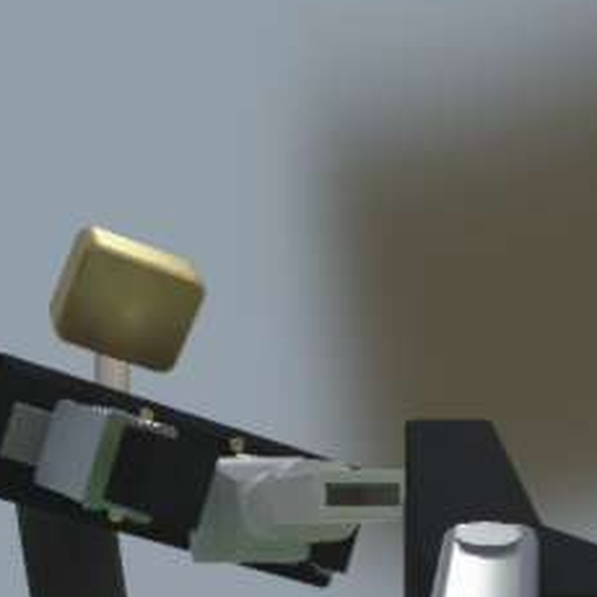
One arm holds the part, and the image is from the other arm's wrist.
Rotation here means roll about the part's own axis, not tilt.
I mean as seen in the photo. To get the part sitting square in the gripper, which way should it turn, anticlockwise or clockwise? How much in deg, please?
16.0 degrees clockwise
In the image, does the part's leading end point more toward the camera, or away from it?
Toward
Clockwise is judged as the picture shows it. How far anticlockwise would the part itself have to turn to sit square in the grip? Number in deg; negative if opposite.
-16.0
